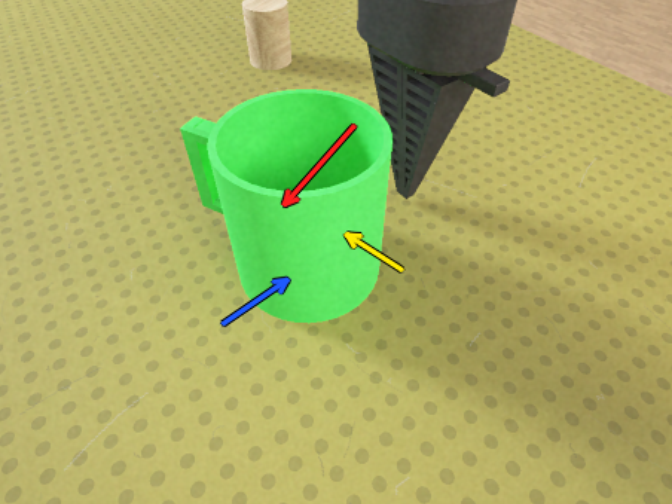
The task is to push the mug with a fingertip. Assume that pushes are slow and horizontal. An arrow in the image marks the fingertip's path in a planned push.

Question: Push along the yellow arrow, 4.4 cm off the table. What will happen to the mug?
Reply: It slides along with almost no turn.
